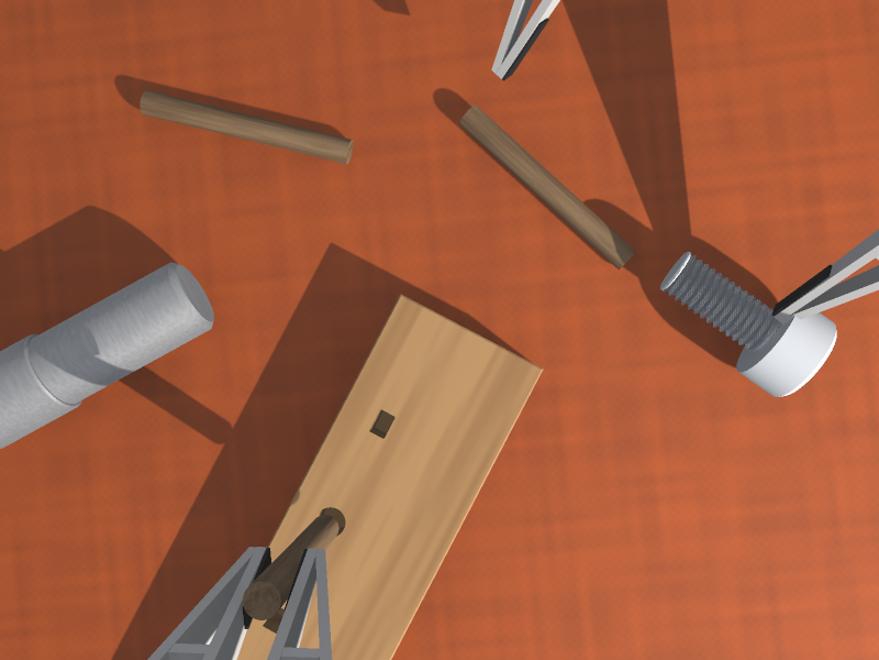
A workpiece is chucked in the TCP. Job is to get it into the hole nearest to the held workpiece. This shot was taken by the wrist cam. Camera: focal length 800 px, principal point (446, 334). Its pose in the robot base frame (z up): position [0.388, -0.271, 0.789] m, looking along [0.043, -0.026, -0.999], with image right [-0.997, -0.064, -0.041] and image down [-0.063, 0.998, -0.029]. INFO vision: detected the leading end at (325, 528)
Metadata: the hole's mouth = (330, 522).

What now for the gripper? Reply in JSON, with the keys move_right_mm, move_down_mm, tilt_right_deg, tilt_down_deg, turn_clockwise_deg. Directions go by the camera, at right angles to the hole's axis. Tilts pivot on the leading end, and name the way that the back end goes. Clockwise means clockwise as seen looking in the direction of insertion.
{"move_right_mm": -0.1, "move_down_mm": 0.1, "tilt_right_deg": 0, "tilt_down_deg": 0, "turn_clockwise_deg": 0}

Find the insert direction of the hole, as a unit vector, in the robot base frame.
[0.00, 0.00, -1.00]

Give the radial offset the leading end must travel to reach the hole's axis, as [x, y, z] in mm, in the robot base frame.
[0.1, 0.1, 0.0]

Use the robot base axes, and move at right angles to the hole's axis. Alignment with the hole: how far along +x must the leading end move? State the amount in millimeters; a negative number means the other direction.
0.1
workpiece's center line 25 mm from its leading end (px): (302, 554)
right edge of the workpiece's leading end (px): (338, 528)
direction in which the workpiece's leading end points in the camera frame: [0.04, 0.03, 1.00]
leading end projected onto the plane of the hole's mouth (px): (331, 521)
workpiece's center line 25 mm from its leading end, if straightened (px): (301, 554)
